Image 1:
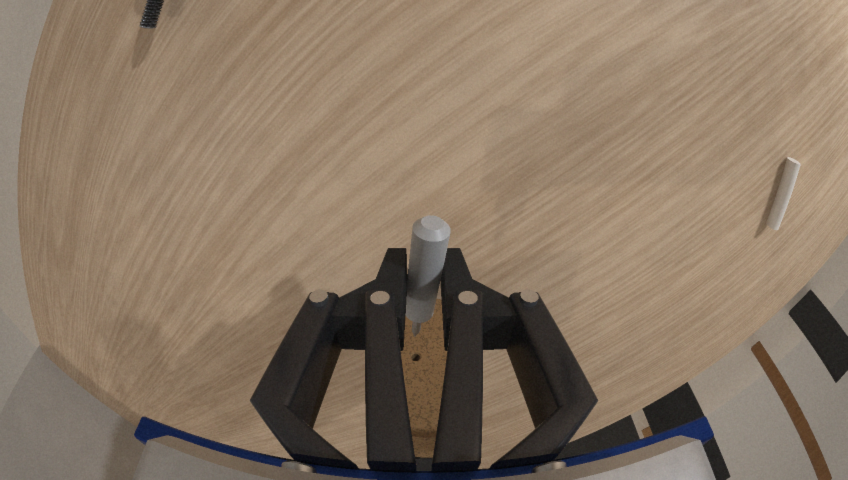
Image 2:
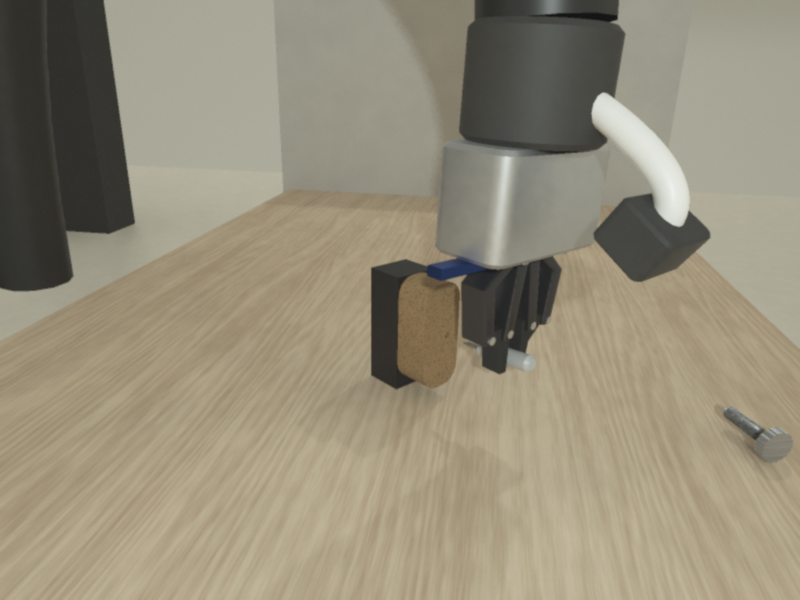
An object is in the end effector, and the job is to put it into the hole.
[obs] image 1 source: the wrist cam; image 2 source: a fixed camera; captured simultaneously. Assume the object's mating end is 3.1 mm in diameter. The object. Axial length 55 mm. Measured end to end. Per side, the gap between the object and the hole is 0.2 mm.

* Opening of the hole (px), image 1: [415, 356]
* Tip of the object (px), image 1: [414, 336]
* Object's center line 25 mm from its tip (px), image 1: [421, 296]
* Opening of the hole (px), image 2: [447, 335]
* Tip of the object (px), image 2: [463, 342]
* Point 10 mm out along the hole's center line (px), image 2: [459, 340]
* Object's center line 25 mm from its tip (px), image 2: [492, 351]
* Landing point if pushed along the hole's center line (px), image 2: [447, 335]
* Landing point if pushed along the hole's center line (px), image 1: [415, 356]
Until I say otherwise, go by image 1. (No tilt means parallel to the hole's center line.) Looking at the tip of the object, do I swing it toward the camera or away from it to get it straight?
Toward
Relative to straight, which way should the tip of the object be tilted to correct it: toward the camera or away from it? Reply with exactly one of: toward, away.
toward
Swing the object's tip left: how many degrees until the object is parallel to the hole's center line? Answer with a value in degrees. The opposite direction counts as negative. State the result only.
-5
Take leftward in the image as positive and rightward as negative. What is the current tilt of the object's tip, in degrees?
5°
